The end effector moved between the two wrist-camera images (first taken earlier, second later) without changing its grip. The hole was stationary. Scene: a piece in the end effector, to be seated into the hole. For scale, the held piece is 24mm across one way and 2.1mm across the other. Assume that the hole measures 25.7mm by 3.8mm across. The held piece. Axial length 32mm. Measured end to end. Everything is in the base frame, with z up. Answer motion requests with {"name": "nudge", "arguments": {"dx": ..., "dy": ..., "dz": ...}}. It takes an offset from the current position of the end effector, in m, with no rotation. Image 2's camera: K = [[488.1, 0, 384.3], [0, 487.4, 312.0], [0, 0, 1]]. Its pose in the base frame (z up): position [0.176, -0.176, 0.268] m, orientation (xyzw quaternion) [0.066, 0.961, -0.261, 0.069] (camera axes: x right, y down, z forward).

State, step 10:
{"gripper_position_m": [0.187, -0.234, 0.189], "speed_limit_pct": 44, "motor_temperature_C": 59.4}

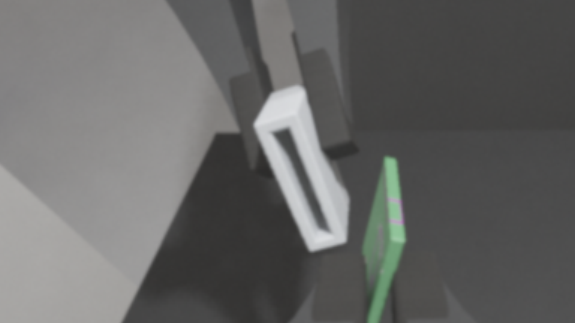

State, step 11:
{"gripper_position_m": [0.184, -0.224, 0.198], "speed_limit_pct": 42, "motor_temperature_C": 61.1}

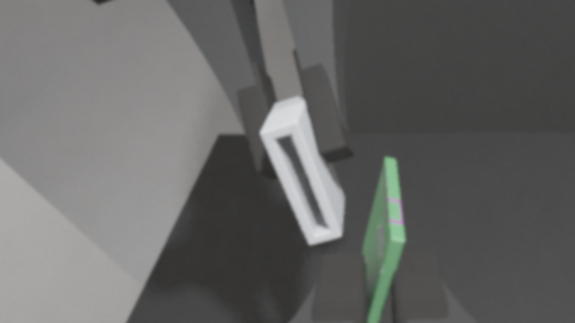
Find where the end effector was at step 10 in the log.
[0.187, -0.234, 0.189]
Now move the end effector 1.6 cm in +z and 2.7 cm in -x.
{"name": "nudge", "arguments": {"dx": -0.027, "dy": 0.000, "dz": 0.016}}
